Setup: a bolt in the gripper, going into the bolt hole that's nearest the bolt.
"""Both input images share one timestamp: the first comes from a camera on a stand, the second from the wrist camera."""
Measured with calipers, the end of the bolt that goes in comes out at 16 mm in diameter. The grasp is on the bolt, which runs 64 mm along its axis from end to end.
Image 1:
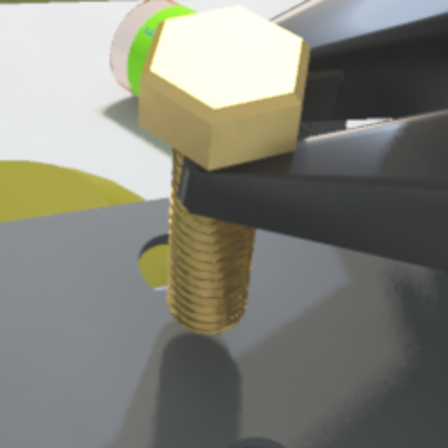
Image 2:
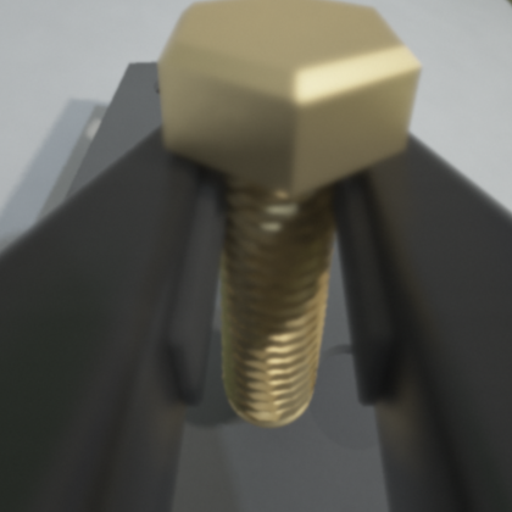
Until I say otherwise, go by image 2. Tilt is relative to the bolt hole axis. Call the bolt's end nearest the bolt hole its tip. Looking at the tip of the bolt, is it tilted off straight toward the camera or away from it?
Toward
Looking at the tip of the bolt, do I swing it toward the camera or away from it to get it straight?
Away
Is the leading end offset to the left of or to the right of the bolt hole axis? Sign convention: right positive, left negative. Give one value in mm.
-14.5
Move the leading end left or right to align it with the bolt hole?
right
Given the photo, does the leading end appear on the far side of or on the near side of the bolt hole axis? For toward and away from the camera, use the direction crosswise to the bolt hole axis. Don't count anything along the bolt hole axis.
near side
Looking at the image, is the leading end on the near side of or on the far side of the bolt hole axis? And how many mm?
2.1 mm to the near side
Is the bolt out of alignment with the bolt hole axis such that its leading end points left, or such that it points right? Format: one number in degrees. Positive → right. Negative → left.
-3
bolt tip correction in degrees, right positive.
3
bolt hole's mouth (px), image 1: [176, 265]
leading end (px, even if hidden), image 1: [206, 302]
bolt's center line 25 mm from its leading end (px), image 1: [213, 218]
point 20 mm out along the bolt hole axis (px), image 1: [193, 203]
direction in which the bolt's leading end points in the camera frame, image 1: [0.00, 0.76, 0.65]
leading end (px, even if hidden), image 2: [269, 377]
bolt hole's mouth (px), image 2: [351, 392]
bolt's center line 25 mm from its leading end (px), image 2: [274, 274]
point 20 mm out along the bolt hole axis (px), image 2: [360, 335]
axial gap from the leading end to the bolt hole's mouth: 7.4 mm
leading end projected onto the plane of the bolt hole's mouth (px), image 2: [270, 396]
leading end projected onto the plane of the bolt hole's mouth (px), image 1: [199, 324]
